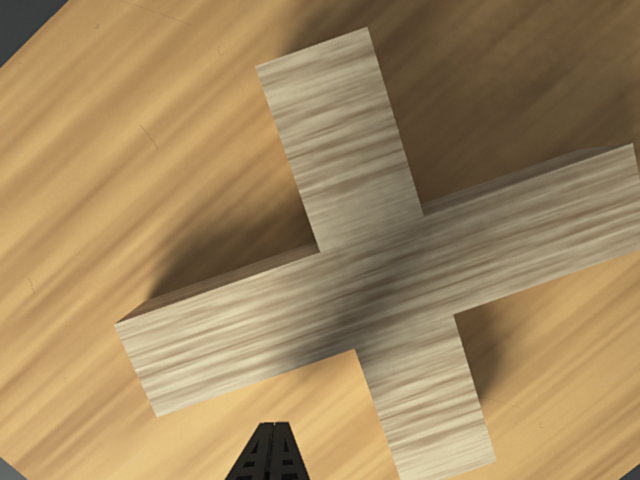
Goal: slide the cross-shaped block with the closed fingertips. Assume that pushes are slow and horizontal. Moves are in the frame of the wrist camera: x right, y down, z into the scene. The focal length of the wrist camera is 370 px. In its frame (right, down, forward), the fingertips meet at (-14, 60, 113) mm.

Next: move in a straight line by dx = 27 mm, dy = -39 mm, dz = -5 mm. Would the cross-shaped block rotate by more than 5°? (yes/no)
no

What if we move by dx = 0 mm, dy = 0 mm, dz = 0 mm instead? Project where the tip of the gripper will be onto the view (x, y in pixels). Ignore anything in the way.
(273, 435)

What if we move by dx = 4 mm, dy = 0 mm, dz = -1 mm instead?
(286, 437)

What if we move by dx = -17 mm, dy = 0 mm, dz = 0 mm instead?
(217, 435)

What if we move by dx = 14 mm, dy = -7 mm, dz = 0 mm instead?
(320, 413)
